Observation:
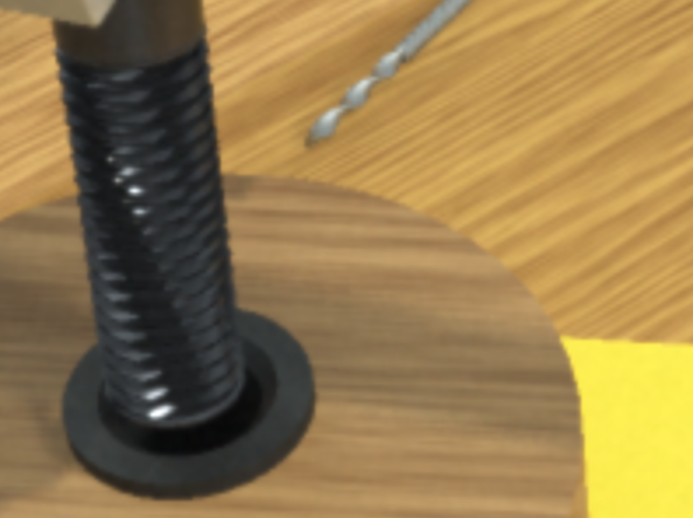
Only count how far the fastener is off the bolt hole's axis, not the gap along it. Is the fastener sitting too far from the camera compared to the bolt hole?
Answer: No
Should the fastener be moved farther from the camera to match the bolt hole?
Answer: Yes
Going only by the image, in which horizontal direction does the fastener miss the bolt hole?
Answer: Leftward
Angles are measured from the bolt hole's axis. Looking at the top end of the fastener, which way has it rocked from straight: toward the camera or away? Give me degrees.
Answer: Away from the camera, 7°
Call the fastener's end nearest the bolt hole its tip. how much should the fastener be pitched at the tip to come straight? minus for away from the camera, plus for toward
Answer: -7°
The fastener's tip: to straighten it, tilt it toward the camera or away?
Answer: Away, by 7°.
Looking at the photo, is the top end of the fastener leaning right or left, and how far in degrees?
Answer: Right, 4°
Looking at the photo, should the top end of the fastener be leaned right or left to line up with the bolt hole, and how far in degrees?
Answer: Left, 4°
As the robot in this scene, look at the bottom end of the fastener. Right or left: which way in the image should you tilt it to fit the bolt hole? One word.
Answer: right
